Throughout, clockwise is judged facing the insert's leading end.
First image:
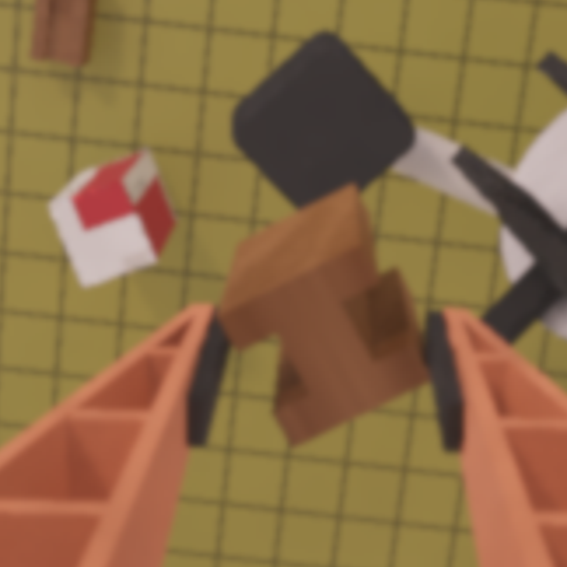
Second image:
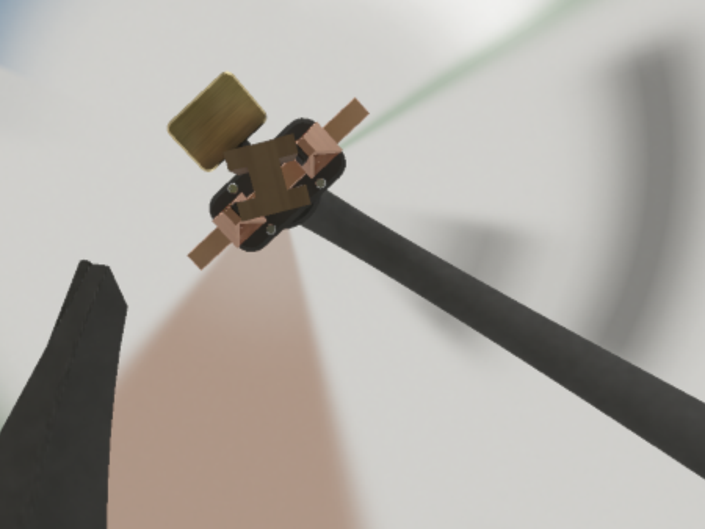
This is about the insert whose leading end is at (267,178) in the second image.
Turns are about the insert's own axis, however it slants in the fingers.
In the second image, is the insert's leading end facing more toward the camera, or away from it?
Toward
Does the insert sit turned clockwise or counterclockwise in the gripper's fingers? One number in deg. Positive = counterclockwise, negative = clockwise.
-28
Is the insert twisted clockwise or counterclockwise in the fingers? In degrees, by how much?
Clockwise, 28°
